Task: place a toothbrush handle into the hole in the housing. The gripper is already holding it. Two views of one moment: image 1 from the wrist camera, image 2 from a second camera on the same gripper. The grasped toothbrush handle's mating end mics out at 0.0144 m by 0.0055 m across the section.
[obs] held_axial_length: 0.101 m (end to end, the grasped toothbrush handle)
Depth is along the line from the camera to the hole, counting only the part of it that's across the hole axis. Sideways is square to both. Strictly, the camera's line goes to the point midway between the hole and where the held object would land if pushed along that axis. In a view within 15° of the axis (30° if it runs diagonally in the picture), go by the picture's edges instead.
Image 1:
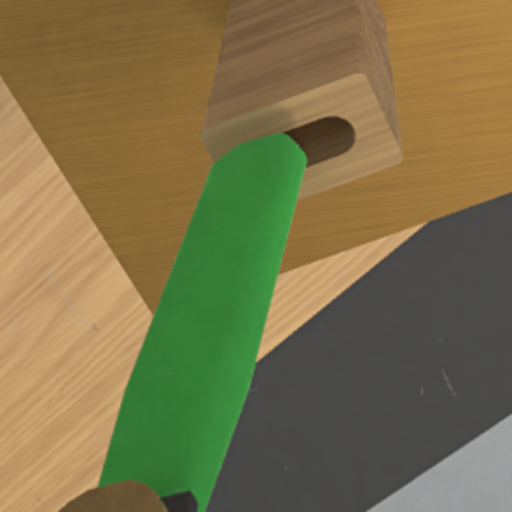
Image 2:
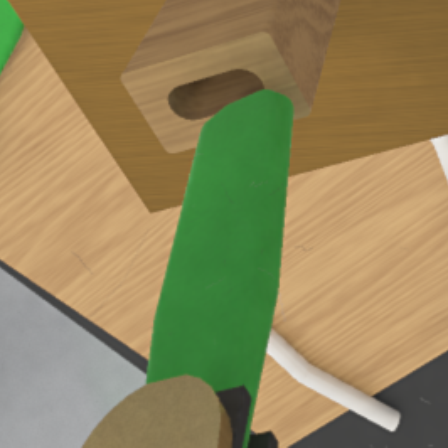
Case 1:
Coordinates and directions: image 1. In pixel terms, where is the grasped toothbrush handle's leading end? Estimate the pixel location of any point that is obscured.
(264, 146)
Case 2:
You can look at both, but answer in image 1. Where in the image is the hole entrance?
(302, 147)
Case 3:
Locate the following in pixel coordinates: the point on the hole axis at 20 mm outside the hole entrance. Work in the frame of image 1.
(298, 242)
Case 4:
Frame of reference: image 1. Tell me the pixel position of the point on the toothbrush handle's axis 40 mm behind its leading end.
(179, 410)
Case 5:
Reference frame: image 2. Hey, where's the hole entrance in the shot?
(215, 95)
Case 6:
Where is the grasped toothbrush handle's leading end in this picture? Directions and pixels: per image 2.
(249, 105)
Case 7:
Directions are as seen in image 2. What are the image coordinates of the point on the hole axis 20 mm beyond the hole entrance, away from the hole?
(172, 197)
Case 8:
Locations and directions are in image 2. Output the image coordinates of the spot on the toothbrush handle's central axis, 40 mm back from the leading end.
(213, 324)
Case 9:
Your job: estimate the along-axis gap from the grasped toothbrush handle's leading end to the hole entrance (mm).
1.0 mm
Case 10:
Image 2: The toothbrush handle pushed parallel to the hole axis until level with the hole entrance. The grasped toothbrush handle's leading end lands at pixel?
(251, 101)
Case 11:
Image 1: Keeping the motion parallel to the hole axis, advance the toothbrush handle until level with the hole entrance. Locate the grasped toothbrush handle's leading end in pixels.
(264, 142)
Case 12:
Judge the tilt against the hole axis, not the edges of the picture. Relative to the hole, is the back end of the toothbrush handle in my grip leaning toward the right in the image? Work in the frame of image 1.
No
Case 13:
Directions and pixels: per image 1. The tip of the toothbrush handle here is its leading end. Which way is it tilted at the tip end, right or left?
right
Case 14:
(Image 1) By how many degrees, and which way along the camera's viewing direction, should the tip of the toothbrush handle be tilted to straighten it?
7° away from the camera
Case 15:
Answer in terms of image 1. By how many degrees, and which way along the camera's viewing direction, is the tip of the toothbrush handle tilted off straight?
7° toward the camera
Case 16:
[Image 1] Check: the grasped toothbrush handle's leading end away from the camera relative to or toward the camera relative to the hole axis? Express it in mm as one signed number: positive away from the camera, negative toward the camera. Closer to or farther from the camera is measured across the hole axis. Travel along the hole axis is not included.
-0.4
